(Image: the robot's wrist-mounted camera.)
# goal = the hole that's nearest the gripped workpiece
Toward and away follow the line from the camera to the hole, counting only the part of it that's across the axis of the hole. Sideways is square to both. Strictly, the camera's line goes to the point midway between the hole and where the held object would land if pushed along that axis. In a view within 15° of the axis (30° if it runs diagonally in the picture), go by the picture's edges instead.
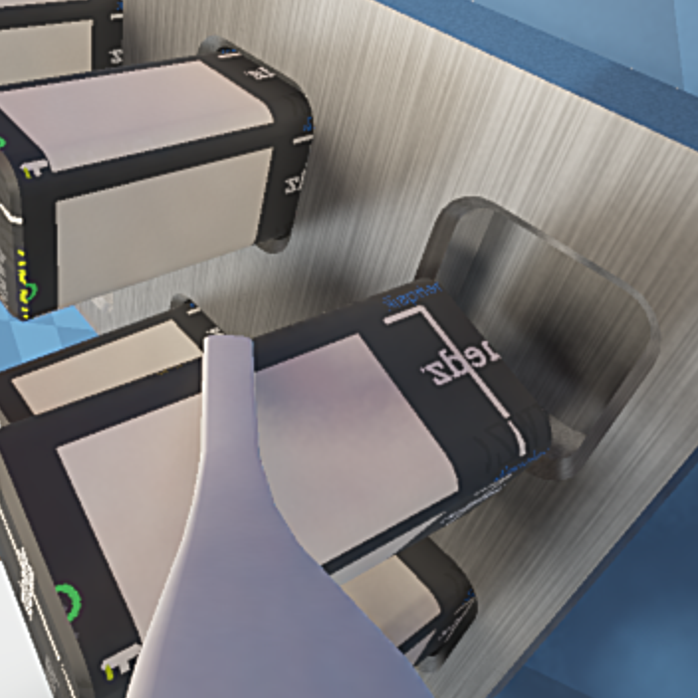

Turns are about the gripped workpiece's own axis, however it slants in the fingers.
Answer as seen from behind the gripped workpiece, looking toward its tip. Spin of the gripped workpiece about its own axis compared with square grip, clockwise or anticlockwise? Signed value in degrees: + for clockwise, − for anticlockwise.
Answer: 21
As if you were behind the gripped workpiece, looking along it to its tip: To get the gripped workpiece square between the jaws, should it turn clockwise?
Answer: no
